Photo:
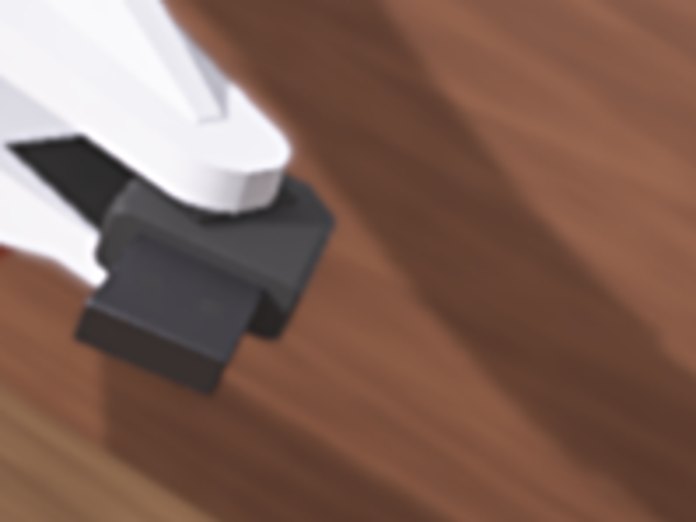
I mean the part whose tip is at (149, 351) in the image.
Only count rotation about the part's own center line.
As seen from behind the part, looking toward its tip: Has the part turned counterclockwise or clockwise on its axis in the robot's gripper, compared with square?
counterclockwise
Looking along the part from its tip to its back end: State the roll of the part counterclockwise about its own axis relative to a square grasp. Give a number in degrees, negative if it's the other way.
-5
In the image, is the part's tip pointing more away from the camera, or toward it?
toward
